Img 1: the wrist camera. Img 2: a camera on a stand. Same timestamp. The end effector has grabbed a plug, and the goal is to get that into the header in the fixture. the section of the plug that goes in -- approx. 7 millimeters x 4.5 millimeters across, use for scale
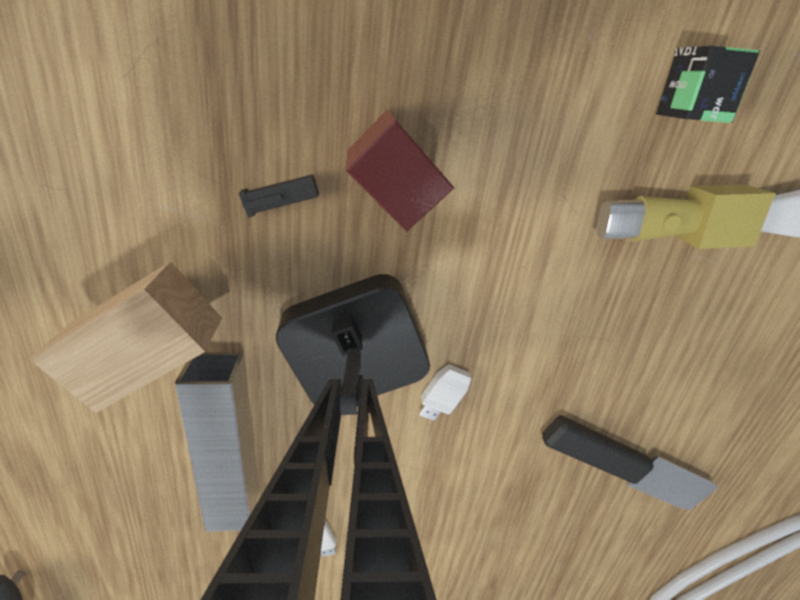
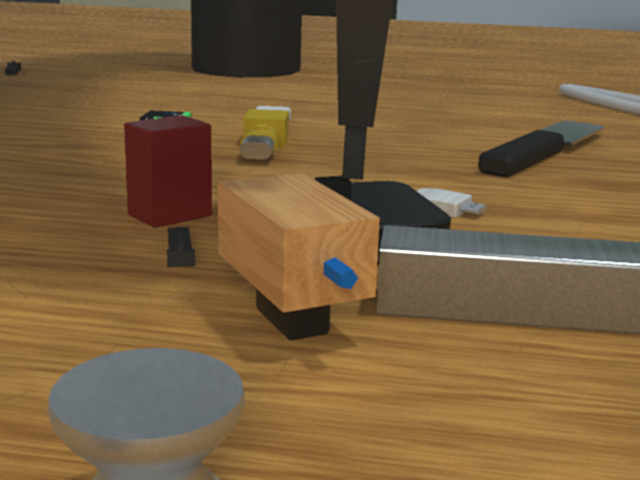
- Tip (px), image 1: (354, 356)
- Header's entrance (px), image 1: (347, 341)
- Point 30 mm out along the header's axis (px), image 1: (345, 398)
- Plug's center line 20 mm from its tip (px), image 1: (349, 394)
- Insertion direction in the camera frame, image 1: [-0.09, -0.46, 0.88]
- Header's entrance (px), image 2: (333, 179)
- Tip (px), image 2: (352, 177)
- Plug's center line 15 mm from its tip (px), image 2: (355, 133)
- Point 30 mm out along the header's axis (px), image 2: (336, 87)
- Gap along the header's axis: 0.4 mm
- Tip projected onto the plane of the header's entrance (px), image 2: (352, 178)
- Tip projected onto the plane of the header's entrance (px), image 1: (354, 356)

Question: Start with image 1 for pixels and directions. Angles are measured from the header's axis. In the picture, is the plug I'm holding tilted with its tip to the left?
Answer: No

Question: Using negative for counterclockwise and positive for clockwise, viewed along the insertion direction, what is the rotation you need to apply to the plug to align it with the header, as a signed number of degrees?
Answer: -20°

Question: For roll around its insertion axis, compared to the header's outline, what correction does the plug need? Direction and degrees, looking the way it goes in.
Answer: Counterclockwise 20°

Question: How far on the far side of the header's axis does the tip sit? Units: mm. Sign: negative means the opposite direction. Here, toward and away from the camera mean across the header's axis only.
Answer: 6.1

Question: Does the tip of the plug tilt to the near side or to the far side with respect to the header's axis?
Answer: Near side

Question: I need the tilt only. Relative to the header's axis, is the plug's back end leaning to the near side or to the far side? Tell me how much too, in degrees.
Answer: Far side, 2 degrees

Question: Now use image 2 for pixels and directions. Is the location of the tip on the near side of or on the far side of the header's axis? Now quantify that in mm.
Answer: Far side, 2.1 mm

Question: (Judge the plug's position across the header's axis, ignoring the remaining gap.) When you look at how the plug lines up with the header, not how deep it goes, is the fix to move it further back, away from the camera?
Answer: No
